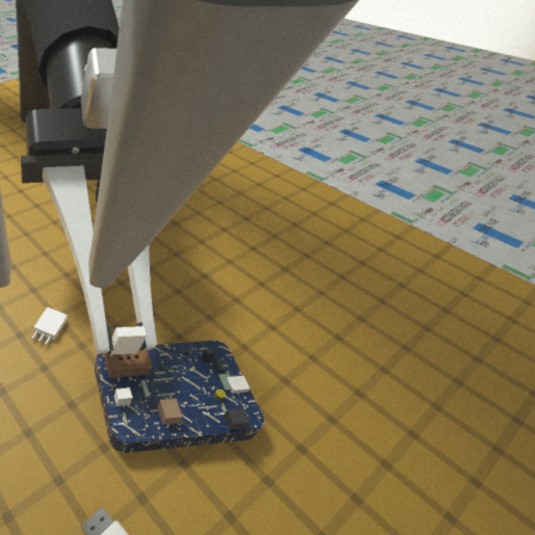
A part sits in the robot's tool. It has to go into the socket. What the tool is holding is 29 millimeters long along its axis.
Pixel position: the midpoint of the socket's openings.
(128, 357)
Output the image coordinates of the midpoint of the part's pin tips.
(119, 355)
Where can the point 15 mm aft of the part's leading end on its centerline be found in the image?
(125, 343)
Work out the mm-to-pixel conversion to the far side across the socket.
1.3
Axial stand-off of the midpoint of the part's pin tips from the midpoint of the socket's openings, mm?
1.7 mm
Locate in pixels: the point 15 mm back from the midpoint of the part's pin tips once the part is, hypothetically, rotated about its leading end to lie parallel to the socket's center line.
(123, 341)
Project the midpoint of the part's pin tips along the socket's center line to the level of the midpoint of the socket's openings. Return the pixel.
(119, 357)
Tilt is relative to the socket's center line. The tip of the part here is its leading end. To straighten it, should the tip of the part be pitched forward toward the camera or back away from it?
The tip should be pitched forward toward the camera.
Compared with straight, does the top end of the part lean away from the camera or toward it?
toward
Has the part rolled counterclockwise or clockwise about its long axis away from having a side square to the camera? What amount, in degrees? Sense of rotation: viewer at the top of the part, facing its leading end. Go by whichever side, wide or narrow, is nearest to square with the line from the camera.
34.2° counterclockwise
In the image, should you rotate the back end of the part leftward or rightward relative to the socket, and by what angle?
Leftward, 6.2°
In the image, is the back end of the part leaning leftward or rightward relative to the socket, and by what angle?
Rightward, 6.2°
